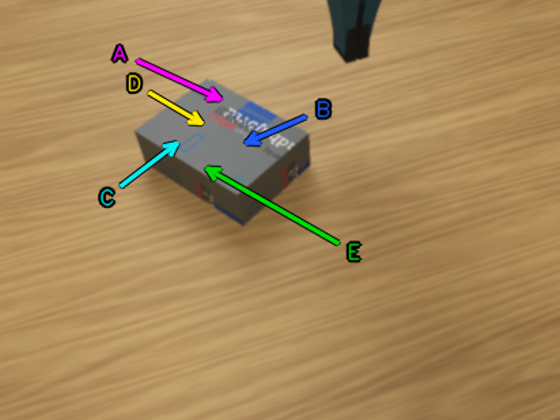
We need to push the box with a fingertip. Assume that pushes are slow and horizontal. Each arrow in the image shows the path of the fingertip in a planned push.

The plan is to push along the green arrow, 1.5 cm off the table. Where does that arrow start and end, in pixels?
From (337, 242) to (207, 168)

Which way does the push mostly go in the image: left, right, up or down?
left

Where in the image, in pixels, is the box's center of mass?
(224, 148)

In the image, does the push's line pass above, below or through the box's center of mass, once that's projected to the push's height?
Below it

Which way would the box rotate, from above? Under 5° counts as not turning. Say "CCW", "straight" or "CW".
CW
